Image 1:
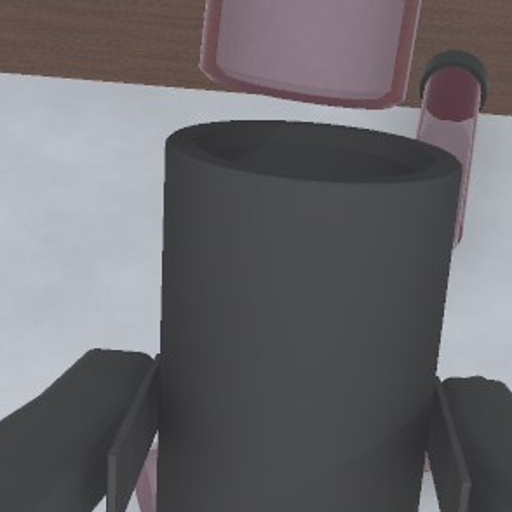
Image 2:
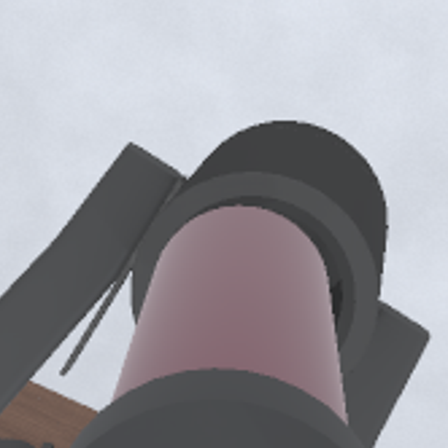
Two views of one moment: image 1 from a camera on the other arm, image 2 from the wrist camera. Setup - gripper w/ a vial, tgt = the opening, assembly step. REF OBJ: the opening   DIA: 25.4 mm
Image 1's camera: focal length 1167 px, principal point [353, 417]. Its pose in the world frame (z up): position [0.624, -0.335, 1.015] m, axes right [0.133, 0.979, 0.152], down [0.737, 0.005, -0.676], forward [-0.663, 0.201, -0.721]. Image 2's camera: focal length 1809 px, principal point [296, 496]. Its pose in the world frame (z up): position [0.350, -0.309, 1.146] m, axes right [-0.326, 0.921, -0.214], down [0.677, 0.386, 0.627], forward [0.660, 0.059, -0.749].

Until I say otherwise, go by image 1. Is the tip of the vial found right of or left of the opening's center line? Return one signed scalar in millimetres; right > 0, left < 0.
-2.2
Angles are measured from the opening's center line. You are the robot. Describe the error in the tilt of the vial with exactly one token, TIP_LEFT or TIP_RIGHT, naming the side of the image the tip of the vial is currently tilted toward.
TIP_LEFT
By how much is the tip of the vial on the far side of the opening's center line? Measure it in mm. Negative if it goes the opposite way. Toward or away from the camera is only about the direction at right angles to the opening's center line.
1.1
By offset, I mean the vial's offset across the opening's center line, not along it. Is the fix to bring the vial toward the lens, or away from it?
Toward the lens, 1.1 mm.
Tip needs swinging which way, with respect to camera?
Away from the camera.
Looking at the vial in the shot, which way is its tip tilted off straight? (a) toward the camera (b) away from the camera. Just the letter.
a
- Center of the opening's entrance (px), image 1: [315, 148]
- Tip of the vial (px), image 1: [301, 91]
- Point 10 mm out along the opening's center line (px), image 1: [322, 63]
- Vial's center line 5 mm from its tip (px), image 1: [307, 48]
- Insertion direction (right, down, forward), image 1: [-0.09, 0.91, 0.41]
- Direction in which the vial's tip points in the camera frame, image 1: [-0.15, 0.92, 0.36]
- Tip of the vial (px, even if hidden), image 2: [240, 292]
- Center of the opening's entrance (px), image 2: [253, 297]
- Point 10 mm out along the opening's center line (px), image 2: [247, 312]
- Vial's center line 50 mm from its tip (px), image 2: [232, 381]
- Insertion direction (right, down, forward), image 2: [0.07, -0.32, 0.95]
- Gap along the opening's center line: 6.5 mm
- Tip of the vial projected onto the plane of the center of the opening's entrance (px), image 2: [245, 282]
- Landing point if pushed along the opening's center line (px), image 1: [297, 145]
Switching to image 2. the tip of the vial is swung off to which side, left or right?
left
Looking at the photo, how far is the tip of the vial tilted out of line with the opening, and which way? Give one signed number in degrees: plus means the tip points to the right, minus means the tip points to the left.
-5°
